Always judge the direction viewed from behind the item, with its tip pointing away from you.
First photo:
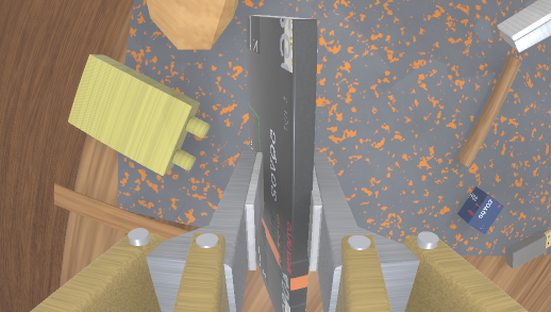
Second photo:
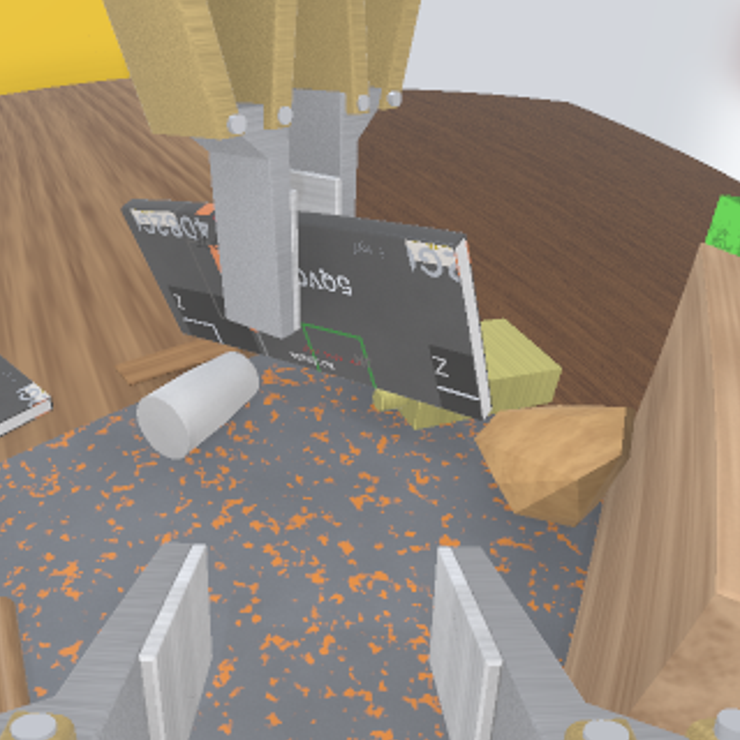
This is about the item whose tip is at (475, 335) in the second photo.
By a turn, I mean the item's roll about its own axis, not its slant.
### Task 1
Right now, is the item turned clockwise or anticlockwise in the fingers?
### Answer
clockwise
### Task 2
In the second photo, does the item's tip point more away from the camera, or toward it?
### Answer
toward
